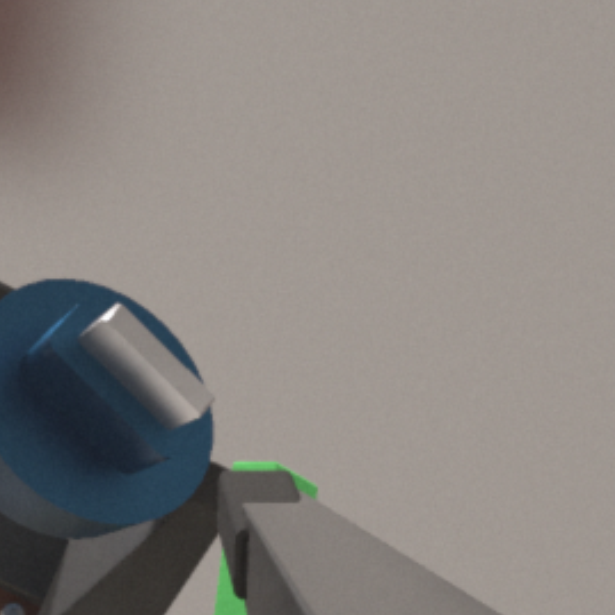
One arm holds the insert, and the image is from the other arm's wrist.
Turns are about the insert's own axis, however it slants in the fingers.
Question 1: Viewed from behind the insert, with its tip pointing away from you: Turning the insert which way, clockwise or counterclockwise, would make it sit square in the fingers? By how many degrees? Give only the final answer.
clockwise, 19°
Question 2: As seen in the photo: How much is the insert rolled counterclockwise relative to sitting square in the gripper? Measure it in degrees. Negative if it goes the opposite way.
-19
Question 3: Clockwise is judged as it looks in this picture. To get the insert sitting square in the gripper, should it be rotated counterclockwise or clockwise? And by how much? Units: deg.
counterclockwise, 19°
